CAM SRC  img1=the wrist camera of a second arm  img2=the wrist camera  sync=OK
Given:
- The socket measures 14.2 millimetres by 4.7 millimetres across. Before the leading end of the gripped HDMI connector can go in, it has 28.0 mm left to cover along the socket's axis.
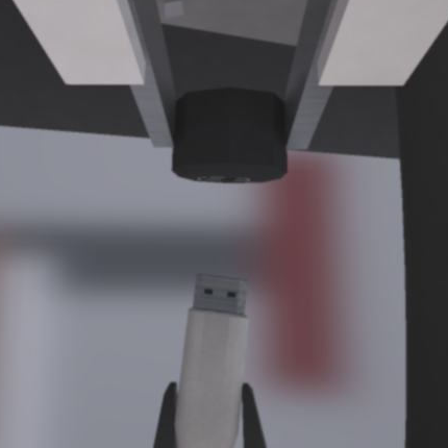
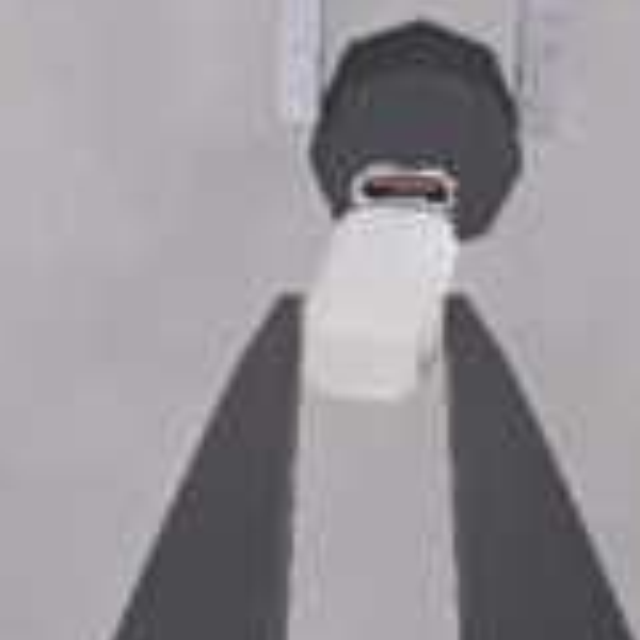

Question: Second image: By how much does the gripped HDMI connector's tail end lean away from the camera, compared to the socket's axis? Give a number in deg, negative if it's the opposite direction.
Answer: -5
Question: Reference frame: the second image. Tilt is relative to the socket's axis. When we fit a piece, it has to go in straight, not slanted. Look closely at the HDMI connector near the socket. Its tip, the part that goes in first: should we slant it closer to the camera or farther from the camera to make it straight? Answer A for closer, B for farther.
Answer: A
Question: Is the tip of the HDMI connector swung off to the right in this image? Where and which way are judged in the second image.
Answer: Yes.
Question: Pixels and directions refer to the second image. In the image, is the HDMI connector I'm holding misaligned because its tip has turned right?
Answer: Yes
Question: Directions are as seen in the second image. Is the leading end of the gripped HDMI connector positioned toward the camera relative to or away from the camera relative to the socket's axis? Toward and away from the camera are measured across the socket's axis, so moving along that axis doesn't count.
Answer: Toward
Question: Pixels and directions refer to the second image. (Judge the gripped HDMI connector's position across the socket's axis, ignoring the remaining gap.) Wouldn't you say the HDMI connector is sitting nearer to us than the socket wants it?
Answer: Yes
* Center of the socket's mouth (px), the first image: [223, 178]
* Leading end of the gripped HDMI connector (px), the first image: [222, 276]
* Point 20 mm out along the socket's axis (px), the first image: [222, 246]
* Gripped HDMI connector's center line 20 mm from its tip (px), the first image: [213, 355]
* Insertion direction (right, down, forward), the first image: [0.03, -0.98, 0.20]
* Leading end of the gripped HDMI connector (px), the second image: [403, 217]
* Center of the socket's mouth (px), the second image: [405, 187]
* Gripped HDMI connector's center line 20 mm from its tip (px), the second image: [385, 278]
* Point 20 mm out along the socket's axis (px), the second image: [401, 249]
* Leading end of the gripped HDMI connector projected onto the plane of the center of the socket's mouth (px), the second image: [407, 131]
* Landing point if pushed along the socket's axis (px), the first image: [223, 174]
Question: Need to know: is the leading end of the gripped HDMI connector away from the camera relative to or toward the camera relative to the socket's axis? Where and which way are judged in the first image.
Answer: Toward
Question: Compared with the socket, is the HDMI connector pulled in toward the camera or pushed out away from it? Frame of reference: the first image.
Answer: Pulled in
